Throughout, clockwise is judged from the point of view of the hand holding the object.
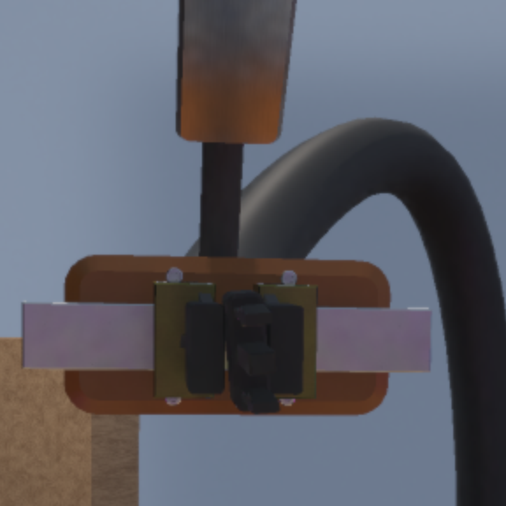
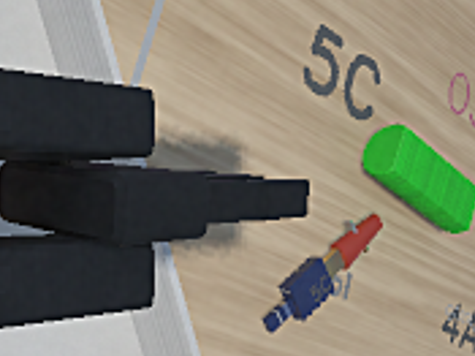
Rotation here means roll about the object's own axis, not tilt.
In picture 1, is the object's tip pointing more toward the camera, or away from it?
toward
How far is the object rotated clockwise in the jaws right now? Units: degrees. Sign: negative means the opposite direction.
6
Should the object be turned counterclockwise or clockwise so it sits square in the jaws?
counterclockwise
